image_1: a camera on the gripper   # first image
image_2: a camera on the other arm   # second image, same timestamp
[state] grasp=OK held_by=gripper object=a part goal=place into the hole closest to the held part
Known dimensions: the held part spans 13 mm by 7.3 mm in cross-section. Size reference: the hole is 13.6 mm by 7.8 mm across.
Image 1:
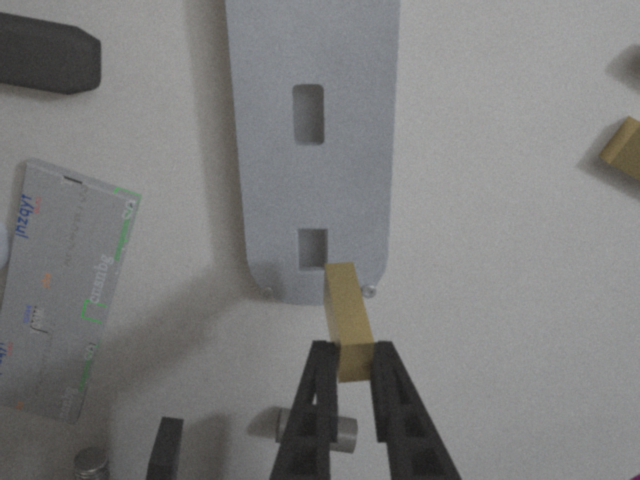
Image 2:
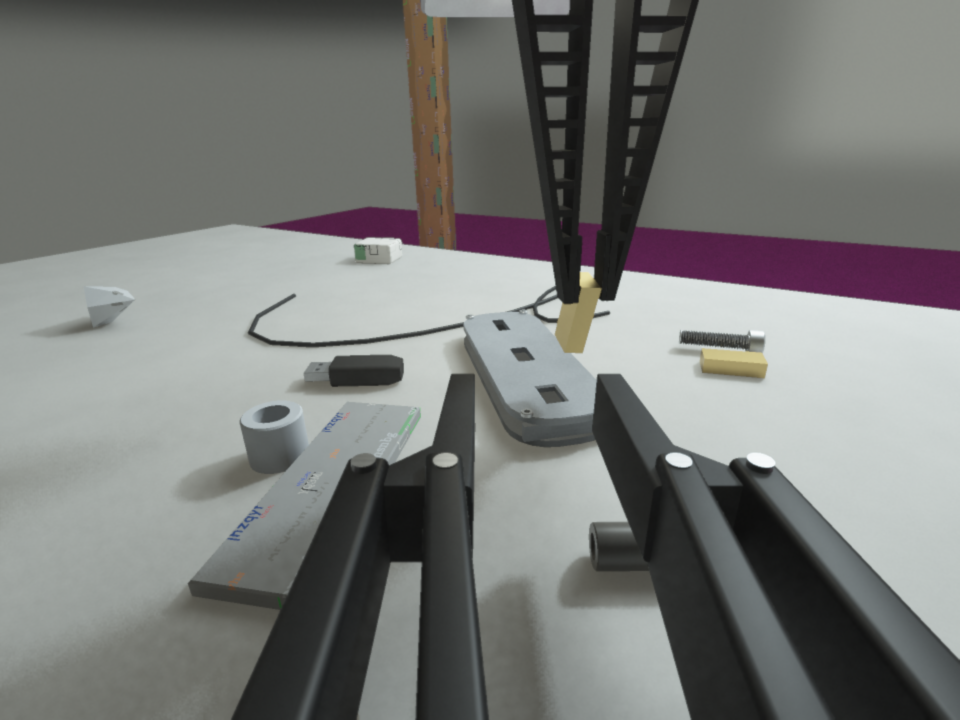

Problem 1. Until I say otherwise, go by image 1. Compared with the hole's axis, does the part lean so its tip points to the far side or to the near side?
near side

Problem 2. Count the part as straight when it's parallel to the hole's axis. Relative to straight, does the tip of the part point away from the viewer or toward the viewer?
toward

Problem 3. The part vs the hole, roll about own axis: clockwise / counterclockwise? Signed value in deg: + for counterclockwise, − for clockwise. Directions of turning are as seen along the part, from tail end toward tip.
-2

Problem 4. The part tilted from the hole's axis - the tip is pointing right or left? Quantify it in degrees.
left, 7°

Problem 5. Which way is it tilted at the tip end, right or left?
left

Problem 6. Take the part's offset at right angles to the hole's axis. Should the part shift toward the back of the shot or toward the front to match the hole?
Toward the back
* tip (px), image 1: (337, 281)
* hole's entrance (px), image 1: (311, 251)
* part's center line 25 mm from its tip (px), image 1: (354, 357)
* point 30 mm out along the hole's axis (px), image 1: (311, 311)
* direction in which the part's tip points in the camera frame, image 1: [-0.13, -0.62, 0.78]
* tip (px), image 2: (568, 343)
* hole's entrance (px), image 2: (551, 393)
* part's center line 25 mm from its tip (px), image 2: (584, 284)
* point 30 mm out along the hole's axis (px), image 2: (553, 320)
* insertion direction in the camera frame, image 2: [0.02, 0.91, 0.41]
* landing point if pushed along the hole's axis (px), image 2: (565, 389)
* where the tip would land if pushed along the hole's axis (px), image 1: (335, 246)

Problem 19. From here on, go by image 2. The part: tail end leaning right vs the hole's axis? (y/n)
yes

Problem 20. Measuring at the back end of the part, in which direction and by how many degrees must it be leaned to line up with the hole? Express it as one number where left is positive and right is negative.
+10°

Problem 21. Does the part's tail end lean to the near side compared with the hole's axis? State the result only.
yes

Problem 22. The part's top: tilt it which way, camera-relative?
Away from the camera.
